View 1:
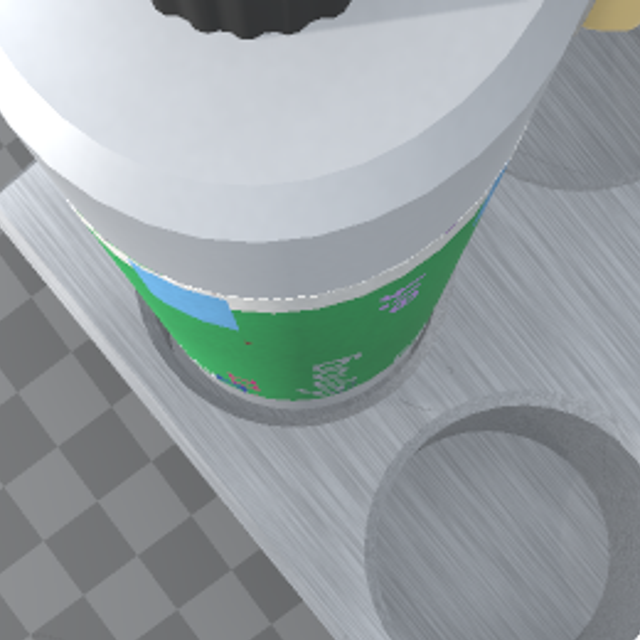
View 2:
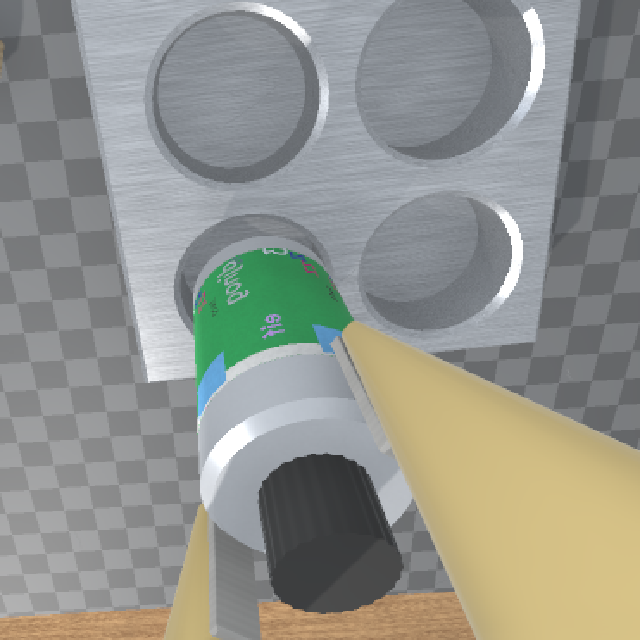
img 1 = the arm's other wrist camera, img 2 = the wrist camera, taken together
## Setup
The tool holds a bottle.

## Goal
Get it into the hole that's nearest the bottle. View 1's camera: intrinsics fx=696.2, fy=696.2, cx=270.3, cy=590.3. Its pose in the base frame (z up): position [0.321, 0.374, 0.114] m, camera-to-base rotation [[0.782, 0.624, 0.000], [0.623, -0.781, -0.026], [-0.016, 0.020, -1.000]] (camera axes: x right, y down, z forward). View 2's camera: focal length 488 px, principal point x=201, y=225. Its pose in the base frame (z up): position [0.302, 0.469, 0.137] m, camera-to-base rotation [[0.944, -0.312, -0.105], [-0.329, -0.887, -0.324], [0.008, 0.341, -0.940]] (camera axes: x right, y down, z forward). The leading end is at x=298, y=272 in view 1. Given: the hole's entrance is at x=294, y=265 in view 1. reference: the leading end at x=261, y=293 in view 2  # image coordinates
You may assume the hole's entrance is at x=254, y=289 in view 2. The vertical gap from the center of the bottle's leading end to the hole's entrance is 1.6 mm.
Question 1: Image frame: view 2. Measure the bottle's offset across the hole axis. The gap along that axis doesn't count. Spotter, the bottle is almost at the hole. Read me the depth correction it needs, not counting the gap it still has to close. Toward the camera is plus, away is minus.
+0.8 mm
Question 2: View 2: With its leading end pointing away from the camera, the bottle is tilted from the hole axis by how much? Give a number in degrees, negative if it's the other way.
-5
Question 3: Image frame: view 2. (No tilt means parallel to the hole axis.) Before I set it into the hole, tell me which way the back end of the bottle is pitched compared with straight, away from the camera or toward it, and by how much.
Away from the camera by 5°
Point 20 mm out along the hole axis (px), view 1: x=297, y=180
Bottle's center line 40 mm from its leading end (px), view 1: x=280, y=75
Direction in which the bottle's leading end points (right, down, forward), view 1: [0.07, -0.09, 0.99]
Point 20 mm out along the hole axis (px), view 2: x=263, y=330
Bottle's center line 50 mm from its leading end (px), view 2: x=303, y=453
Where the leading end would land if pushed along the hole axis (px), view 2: x=260, y=291
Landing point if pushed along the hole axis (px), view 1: x=298, y=277
